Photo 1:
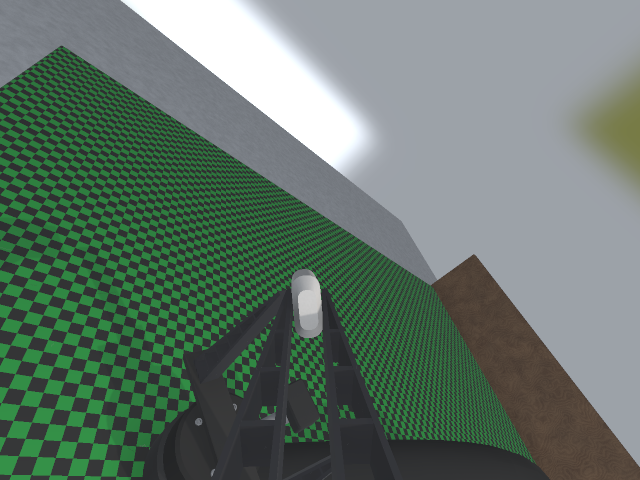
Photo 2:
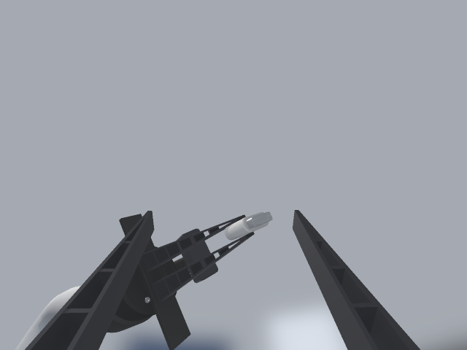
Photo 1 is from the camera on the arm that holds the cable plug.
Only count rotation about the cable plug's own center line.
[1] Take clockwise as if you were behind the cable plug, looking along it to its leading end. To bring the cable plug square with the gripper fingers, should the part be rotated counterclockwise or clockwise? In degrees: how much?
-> clockwise, 5°
